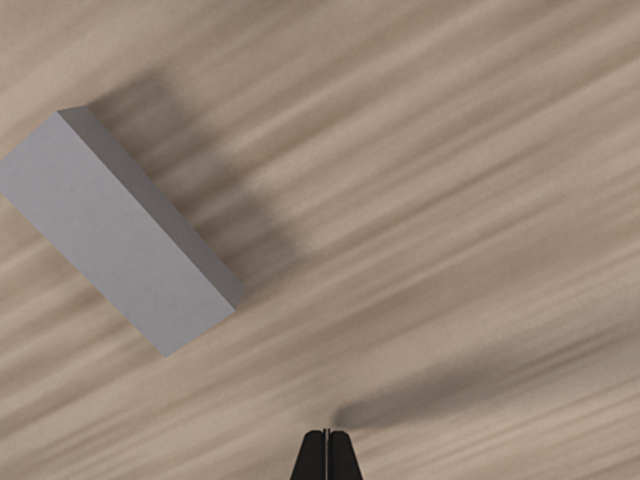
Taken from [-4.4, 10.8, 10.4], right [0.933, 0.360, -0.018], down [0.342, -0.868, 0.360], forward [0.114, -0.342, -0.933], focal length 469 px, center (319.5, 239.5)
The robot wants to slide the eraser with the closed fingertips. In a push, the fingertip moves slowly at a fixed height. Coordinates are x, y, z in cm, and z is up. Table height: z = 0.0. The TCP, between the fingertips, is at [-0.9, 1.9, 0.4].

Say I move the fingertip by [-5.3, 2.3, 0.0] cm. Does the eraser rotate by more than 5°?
Yes
